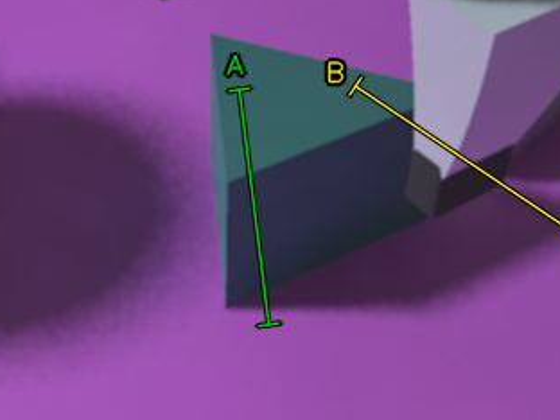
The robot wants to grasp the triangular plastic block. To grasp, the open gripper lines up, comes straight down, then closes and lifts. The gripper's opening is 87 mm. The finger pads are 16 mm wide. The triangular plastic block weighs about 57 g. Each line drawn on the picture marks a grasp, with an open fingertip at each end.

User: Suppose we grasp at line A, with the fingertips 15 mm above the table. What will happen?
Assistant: It's held firmly, and lifts cleanly.
